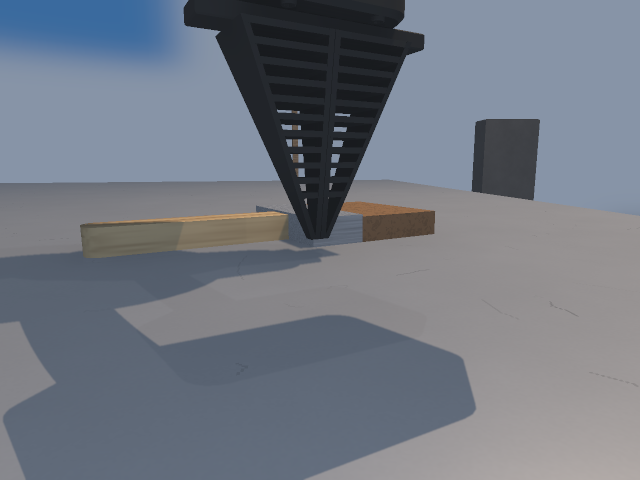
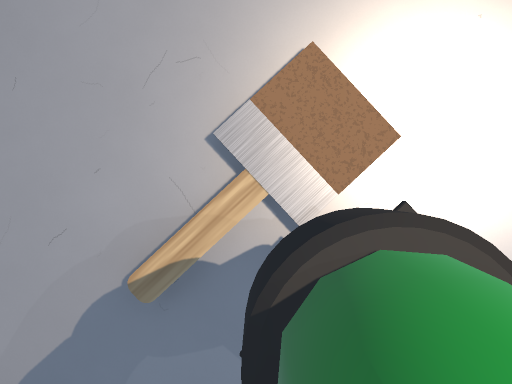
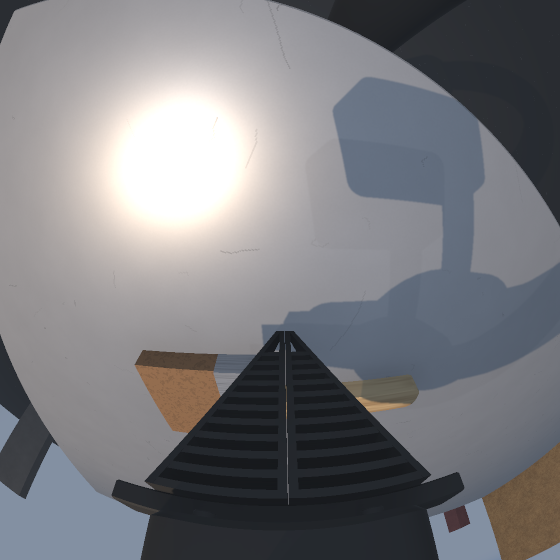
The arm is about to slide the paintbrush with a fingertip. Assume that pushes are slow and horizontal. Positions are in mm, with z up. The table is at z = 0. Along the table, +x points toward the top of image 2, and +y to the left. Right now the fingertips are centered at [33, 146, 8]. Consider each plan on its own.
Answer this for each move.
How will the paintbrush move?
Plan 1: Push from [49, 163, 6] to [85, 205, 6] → It slides, and turns clockwise by about 30° (seen from above).
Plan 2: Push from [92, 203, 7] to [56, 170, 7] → It slides, and turns counterclockwise by about 25° (seen from above).
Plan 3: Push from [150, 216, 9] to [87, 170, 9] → It slides along with almost no turn.
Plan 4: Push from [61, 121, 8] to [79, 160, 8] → It slides along with almost no turn.
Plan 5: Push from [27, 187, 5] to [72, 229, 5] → It slides, and turns clockwise by about 30° (seen from above).
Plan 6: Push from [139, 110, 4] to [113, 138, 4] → It slides along with almost no turn.
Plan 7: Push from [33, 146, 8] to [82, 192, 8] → It slides, and turns clockwise by about 20° (seen from above).
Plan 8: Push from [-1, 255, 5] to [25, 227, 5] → It slides along with almost no turn.
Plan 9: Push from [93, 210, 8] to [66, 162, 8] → It slides, and turns counterclockwise by about 20° (seen from above).
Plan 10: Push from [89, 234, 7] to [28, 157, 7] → It slides, and turns counterclockwise by about 45° (seen from above).
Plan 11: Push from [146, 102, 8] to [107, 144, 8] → It slides along with almost no turn.
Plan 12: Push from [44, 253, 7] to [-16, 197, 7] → It slides, and turns counterclockwise by about 30° (seen from above).
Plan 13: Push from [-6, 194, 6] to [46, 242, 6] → It slides, and turns clockwise by about 20° (seen from above).
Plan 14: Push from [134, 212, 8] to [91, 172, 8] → It slides along with almost no turn.
